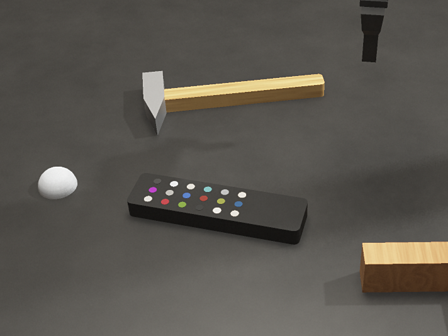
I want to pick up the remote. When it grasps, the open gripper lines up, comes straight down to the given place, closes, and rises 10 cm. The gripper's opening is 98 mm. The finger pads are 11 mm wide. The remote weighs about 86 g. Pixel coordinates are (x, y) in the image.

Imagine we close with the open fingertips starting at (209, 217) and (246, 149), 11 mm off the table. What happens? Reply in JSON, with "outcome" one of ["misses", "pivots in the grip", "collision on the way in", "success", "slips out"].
{"outcome": "collision on the way in"}
